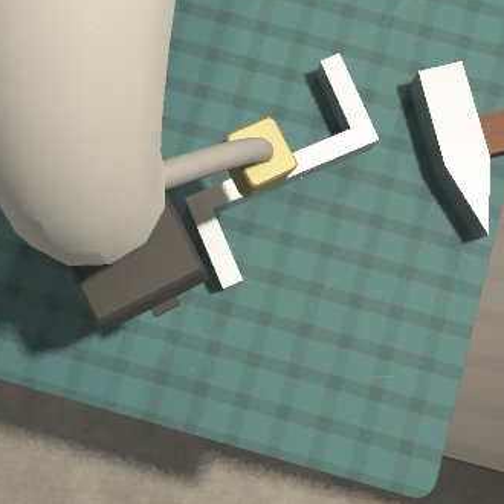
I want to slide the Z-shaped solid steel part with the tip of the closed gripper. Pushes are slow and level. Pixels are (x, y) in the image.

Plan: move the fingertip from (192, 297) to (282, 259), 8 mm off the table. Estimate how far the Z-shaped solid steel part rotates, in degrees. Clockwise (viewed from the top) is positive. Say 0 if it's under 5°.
-17
